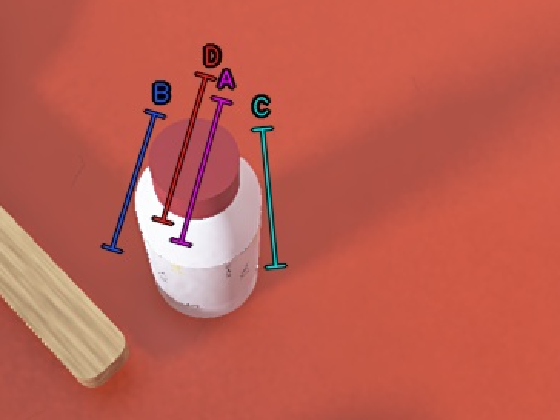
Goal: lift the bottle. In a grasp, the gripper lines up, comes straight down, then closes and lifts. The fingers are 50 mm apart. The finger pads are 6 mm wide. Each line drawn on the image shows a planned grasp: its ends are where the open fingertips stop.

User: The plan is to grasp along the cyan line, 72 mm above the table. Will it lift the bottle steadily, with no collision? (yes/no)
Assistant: no
